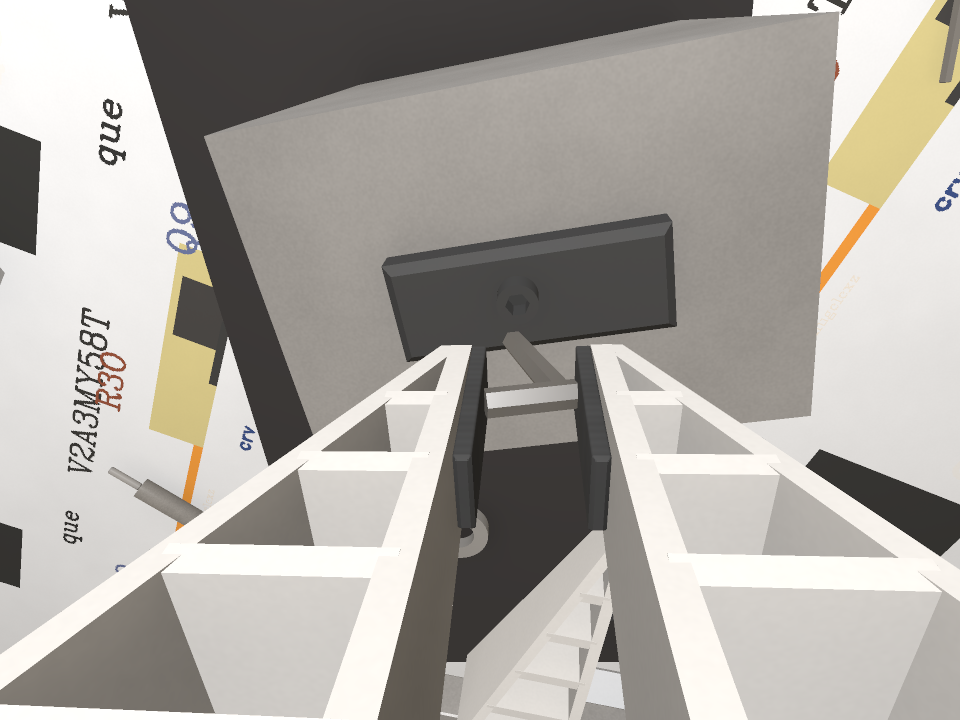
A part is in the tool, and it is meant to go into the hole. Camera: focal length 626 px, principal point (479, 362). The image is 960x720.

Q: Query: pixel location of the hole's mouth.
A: (517, 305)
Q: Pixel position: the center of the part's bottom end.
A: (513, 341)
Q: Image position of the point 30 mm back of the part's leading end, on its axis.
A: (559, 393)
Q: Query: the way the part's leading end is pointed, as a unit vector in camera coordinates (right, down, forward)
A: [-0.17, -0.28, 0.95]
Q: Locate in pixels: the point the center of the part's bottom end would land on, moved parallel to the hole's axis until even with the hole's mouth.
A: (514, 318)
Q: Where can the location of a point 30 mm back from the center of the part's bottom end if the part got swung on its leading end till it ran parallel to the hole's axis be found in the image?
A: (508, 432)
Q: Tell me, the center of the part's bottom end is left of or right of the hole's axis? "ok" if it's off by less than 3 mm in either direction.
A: ok
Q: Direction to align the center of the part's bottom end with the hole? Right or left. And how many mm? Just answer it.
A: Right, 0.5 mm
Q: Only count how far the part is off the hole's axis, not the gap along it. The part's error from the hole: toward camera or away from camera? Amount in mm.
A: Away from camera, 3.0 mm.
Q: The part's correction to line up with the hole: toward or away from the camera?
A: Toward
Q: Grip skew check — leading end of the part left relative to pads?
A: Yes
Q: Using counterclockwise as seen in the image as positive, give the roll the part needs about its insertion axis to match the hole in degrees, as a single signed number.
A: 8
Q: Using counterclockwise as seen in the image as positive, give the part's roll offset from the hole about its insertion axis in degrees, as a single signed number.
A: -8
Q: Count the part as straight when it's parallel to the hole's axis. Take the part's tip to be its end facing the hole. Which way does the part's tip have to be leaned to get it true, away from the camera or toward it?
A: Toward
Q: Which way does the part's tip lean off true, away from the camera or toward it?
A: Away
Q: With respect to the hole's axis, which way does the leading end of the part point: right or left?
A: Left
